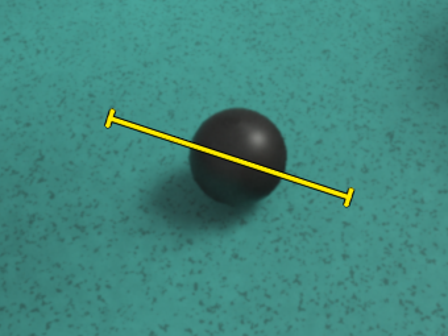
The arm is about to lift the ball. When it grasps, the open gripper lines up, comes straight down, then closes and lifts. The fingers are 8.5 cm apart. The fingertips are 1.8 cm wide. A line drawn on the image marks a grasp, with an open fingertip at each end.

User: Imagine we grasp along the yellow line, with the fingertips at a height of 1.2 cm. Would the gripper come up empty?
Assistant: No
